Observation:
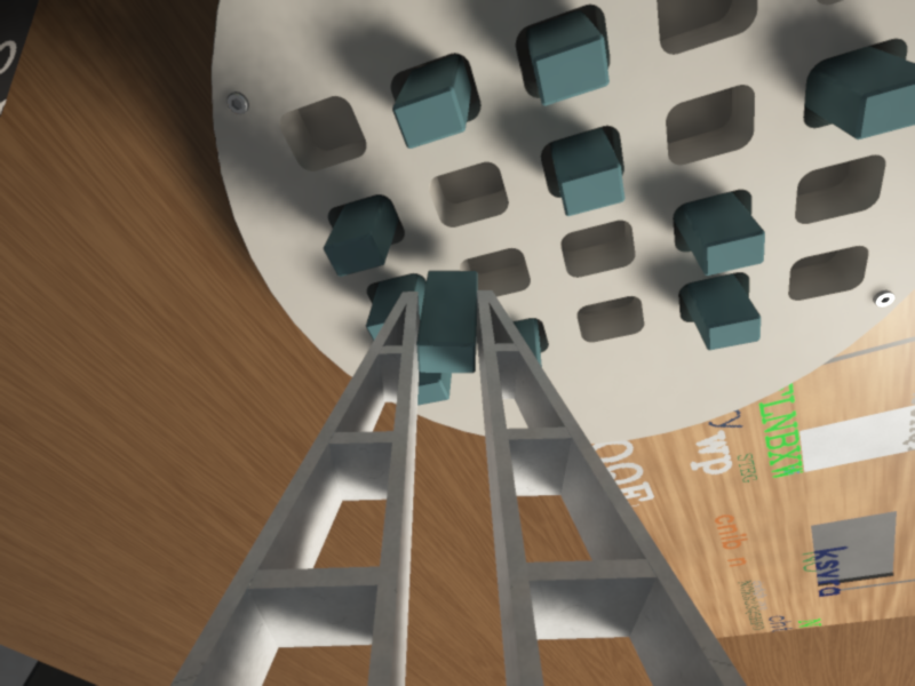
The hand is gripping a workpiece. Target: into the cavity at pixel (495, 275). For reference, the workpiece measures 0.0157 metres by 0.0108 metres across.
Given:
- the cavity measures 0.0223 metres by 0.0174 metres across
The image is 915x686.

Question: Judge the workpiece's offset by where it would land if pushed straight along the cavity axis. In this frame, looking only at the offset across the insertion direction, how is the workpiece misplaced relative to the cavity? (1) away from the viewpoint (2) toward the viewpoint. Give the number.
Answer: 2

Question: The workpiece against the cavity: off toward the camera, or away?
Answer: toward the camera

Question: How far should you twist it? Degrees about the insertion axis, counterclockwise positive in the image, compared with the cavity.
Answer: +18

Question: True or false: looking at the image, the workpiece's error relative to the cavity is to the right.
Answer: False

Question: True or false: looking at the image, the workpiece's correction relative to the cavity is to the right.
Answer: True

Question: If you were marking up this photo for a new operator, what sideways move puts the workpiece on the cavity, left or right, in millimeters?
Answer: Right, 14 mm
